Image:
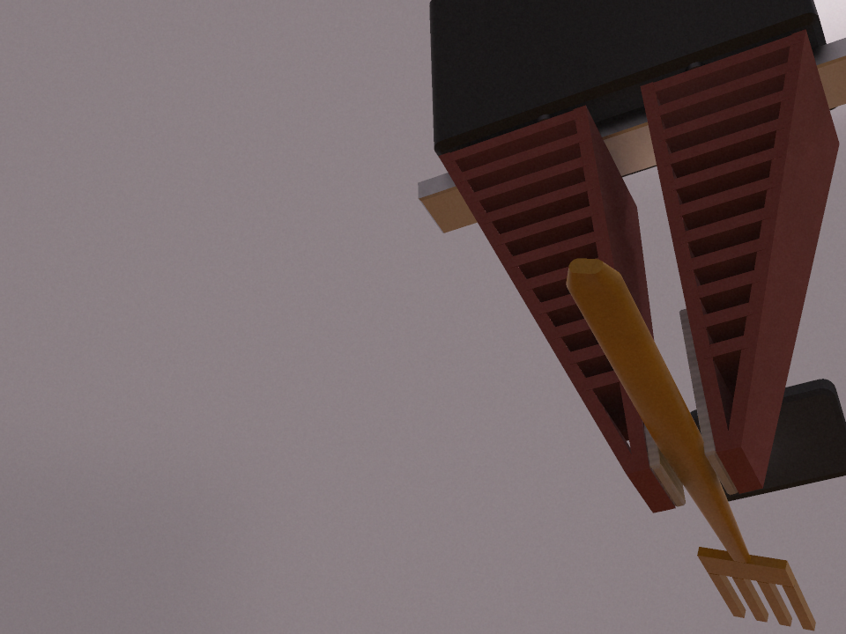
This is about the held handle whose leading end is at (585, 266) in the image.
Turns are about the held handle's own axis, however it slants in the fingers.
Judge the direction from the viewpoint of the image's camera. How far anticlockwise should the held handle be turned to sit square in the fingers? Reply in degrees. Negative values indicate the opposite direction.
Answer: 21
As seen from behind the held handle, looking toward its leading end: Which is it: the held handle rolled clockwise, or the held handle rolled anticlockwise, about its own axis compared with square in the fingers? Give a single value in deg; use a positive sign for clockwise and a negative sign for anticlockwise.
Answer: -21
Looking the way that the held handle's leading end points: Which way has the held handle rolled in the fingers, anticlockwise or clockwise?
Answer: Anticlockwise
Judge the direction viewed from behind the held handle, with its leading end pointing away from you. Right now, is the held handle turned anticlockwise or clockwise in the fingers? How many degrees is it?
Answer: 21° anticlockwise
